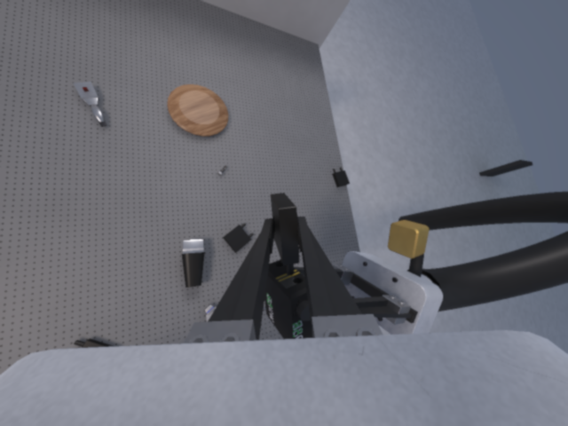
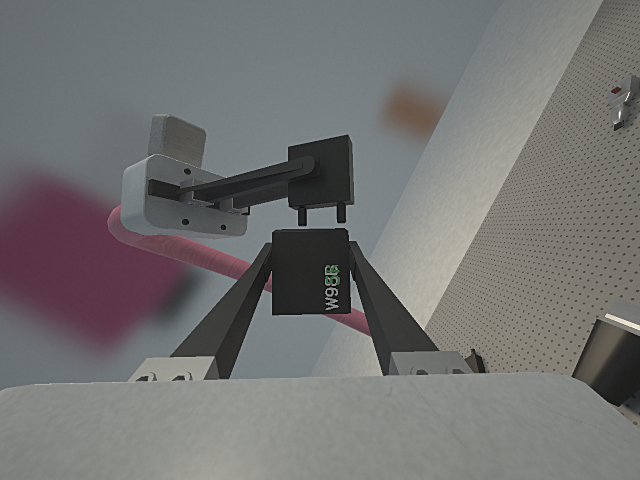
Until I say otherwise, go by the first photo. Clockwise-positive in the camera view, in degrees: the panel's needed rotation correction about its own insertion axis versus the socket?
-20°

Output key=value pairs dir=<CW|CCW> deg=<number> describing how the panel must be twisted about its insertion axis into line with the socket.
dir=CCW deg=20

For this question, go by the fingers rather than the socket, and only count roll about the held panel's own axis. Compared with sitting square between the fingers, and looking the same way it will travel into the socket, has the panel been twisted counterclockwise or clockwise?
counterclockwise

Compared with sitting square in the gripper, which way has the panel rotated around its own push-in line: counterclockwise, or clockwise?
It has rotated counterclockwise, by 11 degrees.

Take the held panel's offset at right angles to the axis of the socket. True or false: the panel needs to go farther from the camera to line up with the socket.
False

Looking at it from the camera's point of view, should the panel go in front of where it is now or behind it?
front
